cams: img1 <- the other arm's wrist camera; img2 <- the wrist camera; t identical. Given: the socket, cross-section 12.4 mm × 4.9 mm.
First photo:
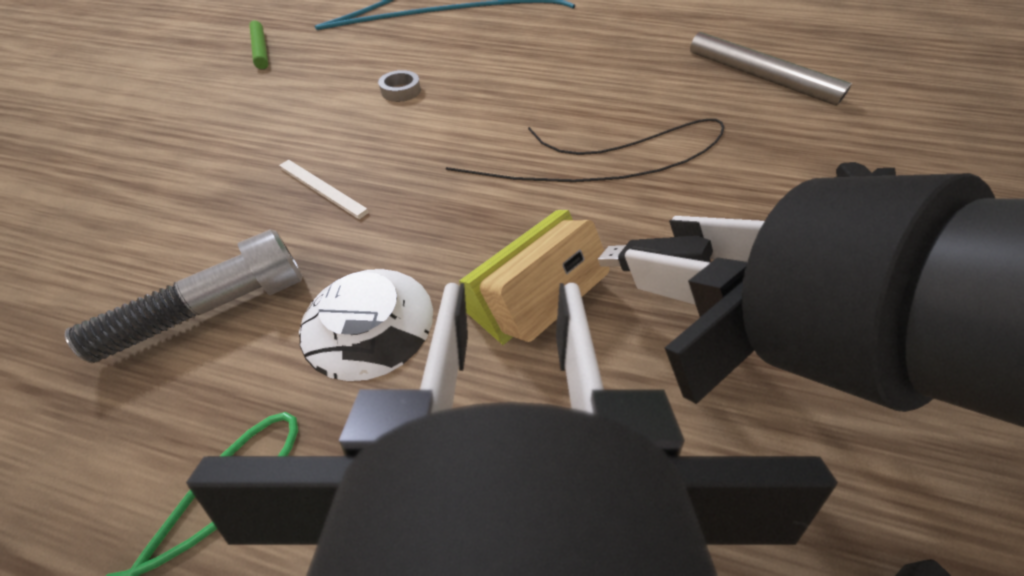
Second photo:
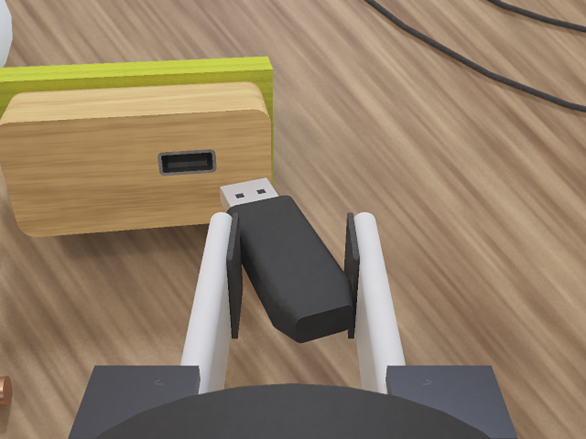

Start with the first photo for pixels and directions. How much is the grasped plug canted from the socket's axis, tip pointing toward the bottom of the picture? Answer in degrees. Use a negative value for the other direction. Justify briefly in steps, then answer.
Tip at (604, 256)
30 mm back along its center line: (663, 254)
If it were straight, that would be at (656, 260)
The difference has a component of 6.9 px toward the top of the picture
At about 2.3 px/mm, that's 6.9 / 2.3 = 3.0 mm
Its back end leans asin(3.0 / 30) = 6° that way, so its tip points toward the bottom of the picture
Answer: 6

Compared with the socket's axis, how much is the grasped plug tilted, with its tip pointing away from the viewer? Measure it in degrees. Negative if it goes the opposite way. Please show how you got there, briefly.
Tip at (604, 256)
30 mm back along its center line: (663, 254)
If it were straight, that would be at (656, 260)
The difference has a component of 7.8 px away from the viewer
At about 1.42 px/mm, that's 7.8 / 1.42 = 5.5 mm
Its back end leans asin(5.5 / 30) = 11° that way, so its tip points toward the viewer
Answer: -11

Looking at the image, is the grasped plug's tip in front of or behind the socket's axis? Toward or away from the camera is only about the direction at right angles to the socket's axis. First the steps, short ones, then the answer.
The first photo: tip at (604, 256), socket at (573, 261)
The second photo: tip at (243, 189), socket at (187, 162)
Let g be the gap along the axis, d the offset away from the first photo's camera, and s the offset downward in the first photo
s ≈ -4.1 mm
In the first photo it looks 14.6 mm out along the axis: 0.69 g + 0.73 d + 0.01 s = 14.6
In the second photo it looks 13.2 mm across the axis (right is positive): 0.83 d - 0.55 s = 13.2
Solving: g = 7.3 mm, d = 13.2 mm
Answer: Behind

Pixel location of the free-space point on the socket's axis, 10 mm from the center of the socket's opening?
(588, 263)

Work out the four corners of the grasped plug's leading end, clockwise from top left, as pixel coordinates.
(608, 245), (611, 253), (600, 266), (597, 259)

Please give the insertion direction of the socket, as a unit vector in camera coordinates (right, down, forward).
[-0.57, -0.12, 0.81]

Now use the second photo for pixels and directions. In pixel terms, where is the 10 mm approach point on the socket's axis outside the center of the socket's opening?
(188, 183)

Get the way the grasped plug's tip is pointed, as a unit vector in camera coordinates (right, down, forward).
[-0.36, -0.54, 0.76]

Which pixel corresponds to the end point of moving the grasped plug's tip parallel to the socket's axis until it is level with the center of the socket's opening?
(240, 174)

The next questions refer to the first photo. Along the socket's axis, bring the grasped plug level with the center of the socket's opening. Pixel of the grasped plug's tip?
(593, 255)

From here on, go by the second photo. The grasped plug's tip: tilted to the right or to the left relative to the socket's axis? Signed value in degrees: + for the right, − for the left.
-12

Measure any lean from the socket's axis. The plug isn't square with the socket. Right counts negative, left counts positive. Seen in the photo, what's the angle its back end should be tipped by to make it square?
12°

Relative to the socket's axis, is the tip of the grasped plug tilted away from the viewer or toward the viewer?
Toward
